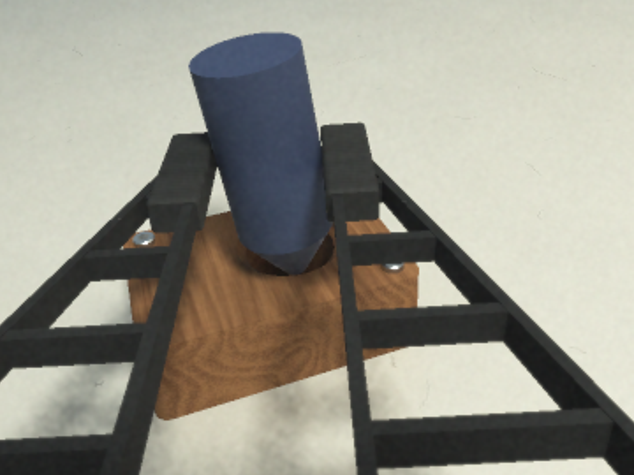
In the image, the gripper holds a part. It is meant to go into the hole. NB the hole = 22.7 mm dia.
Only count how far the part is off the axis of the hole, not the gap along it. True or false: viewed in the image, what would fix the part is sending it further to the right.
False
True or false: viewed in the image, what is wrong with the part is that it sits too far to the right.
True
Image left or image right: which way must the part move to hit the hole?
Image left
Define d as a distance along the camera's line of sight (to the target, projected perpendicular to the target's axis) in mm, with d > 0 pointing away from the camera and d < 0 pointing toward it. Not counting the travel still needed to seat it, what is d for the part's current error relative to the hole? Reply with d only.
-11.1
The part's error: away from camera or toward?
Toward the camera.
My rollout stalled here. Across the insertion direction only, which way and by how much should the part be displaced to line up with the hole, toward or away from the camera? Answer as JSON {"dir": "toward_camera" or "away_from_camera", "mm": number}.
{"dir": "away_from_camera", "mm": 11.1}
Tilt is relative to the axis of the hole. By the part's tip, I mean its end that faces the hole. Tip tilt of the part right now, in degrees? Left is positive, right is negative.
-6°
